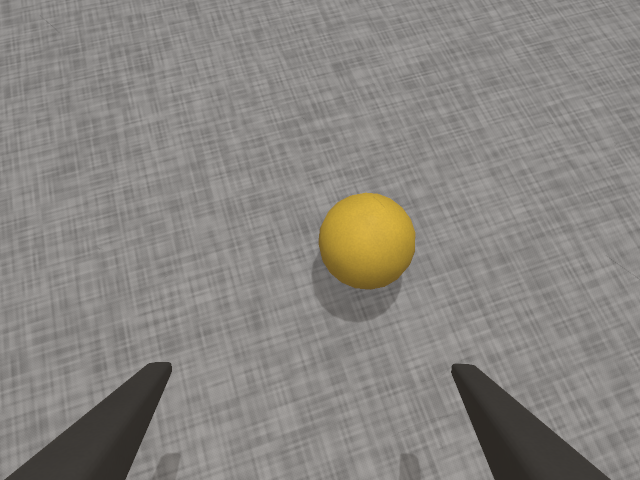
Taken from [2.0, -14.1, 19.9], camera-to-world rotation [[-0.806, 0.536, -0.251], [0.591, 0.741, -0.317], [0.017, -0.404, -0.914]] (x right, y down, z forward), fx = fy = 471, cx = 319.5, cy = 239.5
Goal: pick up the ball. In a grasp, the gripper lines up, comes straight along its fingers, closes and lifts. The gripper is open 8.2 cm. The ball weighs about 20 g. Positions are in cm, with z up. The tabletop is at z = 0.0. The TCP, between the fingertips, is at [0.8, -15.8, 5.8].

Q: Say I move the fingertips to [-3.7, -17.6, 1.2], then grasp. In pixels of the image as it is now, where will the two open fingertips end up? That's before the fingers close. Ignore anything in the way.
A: [275, 283] and [471, 285]

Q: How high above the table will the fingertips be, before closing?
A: 1.2 cm

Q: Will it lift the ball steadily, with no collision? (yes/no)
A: no

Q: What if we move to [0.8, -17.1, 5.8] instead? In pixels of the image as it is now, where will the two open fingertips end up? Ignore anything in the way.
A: [151, 332] and [423, 334]

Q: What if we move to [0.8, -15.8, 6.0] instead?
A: [169, 366] and [453, 367]

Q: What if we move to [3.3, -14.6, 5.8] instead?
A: [109, 461] and [412, 462]
